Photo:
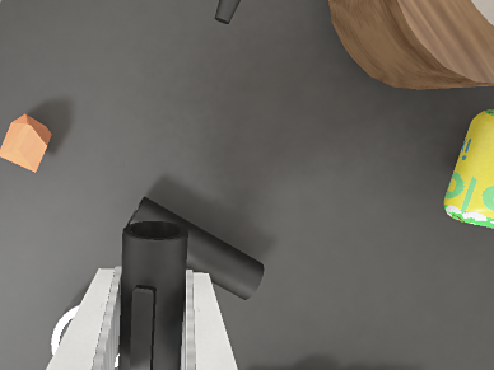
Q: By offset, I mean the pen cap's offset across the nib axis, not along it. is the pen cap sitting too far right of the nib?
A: yes
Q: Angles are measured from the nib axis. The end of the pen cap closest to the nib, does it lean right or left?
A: It leans left.
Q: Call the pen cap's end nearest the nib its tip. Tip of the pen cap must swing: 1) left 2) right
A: 2
